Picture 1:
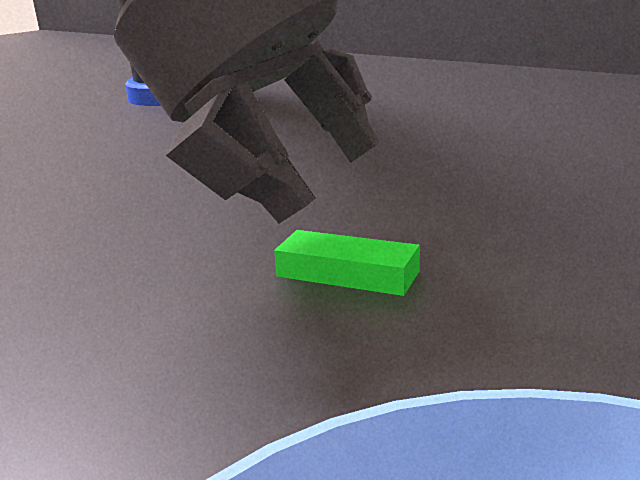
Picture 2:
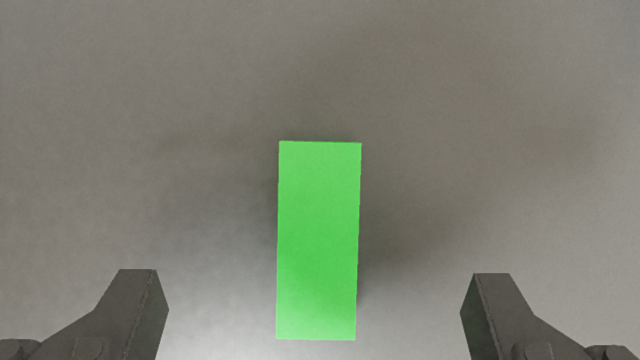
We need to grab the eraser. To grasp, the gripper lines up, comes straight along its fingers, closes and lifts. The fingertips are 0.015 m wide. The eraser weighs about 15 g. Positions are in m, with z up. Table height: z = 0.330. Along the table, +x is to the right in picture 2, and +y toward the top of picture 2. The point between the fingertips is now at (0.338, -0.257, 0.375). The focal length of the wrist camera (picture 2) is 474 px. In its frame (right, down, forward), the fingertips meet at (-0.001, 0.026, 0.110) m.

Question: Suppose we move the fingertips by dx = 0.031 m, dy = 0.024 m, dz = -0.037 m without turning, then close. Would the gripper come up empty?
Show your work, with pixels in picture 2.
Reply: Open fingertips: (301, 173) and (531, 176)
Their height above the table: 0.008 m
Way in: a finger hits the eraser at (278, 215).
Answer: Yes.

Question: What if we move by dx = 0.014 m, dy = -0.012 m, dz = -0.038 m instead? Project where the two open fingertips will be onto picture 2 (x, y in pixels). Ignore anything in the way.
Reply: (248, 287) and (471, 289)

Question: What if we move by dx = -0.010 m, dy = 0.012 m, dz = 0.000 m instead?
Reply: (116, 237) and (422, 240)
